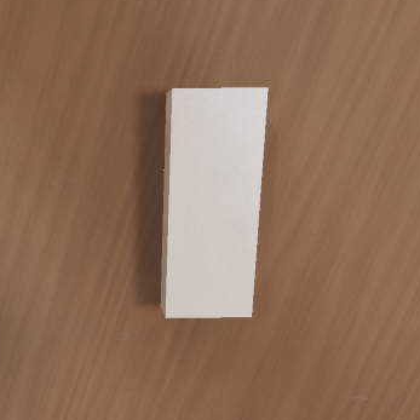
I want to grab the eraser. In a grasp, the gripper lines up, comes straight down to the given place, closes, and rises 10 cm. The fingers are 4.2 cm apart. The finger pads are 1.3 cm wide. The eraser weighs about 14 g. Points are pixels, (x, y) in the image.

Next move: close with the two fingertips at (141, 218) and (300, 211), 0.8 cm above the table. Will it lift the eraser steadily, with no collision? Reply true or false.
true
